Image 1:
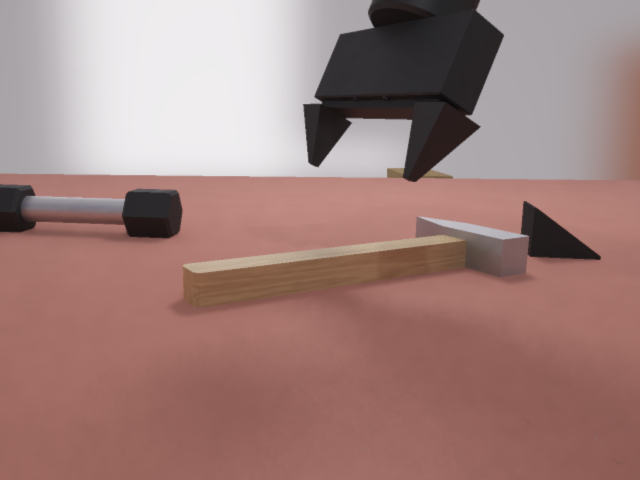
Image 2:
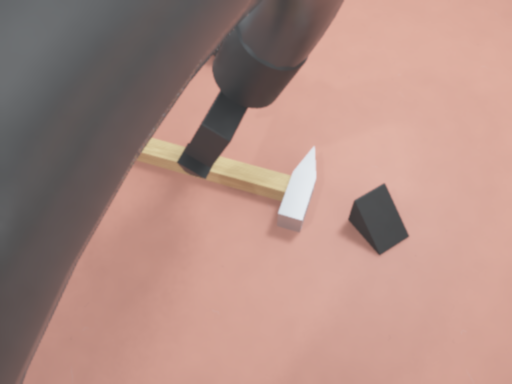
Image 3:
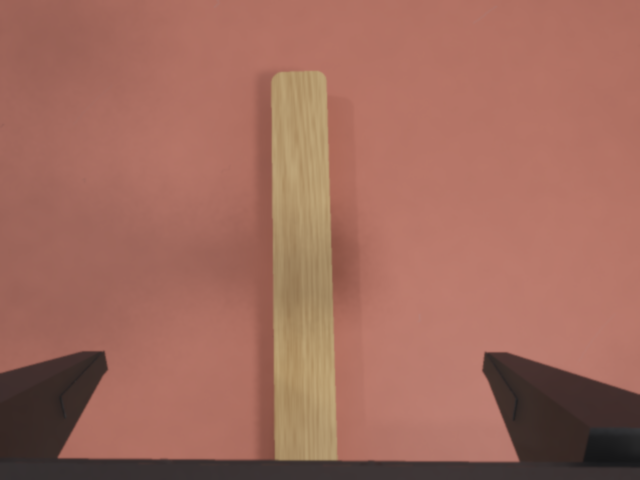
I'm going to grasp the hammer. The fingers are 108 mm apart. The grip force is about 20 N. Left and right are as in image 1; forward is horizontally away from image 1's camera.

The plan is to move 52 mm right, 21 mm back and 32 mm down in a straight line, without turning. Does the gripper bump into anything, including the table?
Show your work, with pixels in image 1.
Path of the gripper's tip: (355, 171) to (434, 225)
Height above the table: 75 mm to 43 mm
Nothing is in the way.
Answer: No
